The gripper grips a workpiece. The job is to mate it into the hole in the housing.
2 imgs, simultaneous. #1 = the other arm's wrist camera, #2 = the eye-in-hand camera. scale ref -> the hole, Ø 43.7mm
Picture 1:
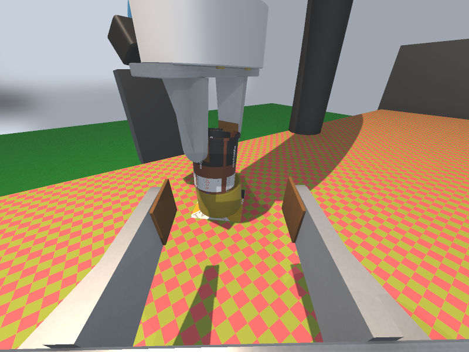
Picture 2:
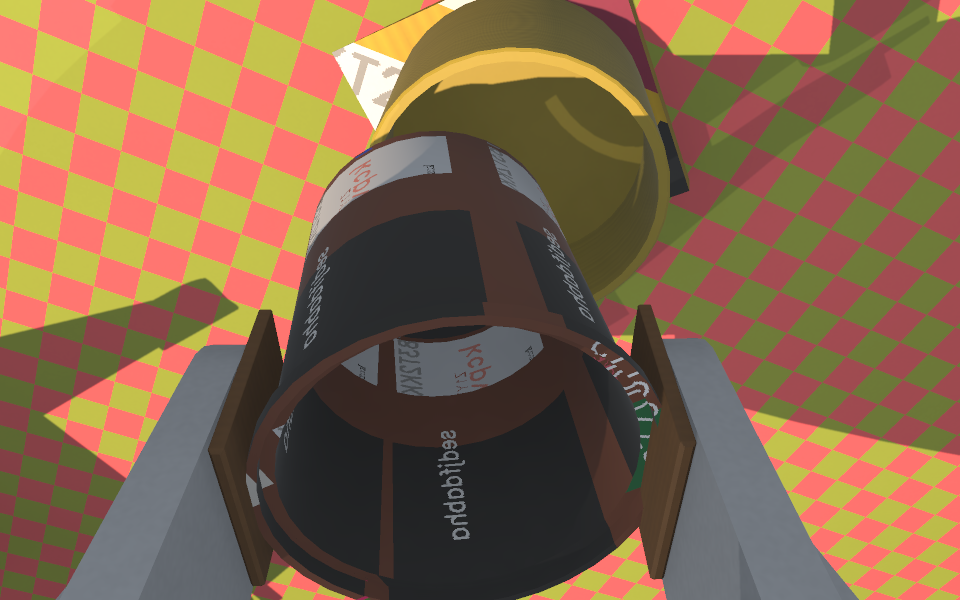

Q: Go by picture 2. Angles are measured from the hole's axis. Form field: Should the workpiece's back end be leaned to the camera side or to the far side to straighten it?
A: The back end should be leaned 2° to the far side.
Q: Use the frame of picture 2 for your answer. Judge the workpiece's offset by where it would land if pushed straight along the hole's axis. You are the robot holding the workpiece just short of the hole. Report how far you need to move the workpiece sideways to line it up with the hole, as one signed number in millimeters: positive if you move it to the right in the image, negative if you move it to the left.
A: +12 mm
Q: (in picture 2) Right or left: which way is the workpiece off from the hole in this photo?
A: It's off to the left.
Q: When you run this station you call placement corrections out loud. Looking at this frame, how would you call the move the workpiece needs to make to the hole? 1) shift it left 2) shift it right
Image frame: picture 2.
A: 2
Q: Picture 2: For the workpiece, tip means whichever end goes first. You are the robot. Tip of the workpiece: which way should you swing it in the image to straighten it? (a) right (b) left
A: a
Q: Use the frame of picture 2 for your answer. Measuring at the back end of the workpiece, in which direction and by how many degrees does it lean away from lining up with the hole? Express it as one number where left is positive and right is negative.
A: -10°
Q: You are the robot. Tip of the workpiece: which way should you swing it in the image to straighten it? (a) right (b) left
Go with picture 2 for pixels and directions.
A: a
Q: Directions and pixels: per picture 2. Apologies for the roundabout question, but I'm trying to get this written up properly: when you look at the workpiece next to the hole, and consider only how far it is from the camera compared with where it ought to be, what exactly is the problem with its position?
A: It's too far from the camera
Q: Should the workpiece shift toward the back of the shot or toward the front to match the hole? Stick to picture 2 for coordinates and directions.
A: Toward the front
